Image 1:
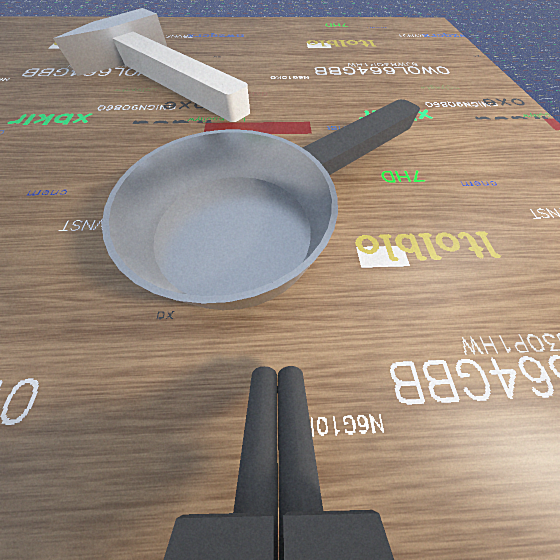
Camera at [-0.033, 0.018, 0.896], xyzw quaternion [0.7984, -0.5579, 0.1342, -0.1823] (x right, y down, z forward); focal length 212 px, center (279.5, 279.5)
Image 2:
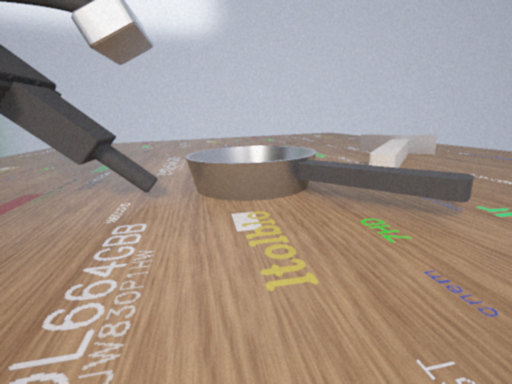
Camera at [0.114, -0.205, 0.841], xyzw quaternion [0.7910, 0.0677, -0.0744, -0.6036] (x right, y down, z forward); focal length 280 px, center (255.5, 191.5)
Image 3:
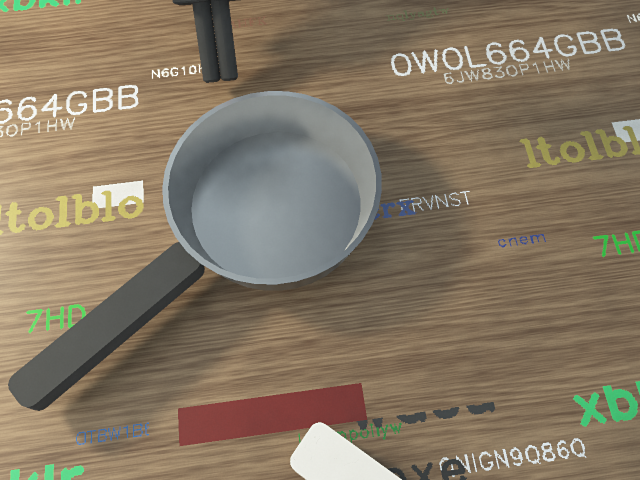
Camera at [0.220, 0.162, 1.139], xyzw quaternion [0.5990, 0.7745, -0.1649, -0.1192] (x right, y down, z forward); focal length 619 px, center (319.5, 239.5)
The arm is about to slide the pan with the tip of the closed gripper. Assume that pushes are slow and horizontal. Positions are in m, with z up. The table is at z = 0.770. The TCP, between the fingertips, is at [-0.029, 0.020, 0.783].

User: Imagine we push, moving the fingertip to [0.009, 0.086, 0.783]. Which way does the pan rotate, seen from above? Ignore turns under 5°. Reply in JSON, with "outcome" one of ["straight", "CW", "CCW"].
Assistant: {"outcome": "CW"}

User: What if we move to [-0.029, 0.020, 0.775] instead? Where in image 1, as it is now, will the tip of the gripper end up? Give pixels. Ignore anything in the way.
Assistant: [277, 374]

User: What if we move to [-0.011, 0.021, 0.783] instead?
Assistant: [287, 338]
